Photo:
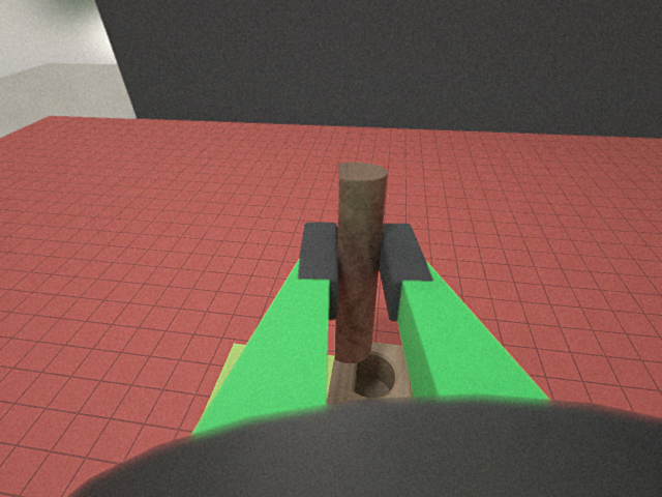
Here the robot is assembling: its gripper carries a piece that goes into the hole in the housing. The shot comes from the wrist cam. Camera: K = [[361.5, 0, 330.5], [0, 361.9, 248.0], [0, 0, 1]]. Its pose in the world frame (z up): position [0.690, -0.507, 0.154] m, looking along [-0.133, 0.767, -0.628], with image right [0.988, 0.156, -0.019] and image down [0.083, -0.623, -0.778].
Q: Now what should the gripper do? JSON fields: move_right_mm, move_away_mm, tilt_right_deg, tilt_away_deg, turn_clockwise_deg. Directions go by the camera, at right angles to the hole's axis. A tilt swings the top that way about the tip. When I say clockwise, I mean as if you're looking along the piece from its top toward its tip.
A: {"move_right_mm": 9.2, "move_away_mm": -1.4, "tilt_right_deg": -1, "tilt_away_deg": -10, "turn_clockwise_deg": 9}
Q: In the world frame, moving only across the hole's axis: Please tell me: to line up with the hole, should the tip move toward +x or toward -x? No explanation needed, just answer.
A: +x
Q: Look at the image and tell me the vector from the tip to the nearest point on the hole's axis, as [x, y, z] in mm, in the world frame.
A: [9.3, -1.0, 0.0]
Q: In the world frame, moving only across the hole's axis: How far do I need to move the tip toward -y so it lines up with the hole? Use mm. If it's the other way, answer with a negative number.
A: +1.0
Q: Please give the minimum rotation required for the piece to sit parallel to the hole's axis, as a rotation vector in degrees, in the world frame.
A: [10, 0, 0]
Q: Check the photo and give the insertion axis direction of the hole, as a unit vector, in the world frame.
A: [0.00, 0.00, -1.00]
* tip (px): (348, 345)
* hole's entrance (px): (370, 373)
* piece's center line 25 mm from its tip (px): (350, 291)
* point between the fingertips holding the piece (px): (357, 240)
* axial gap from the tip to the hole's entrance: 15.2 mm
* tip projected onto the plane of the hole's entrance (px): (347, 368)
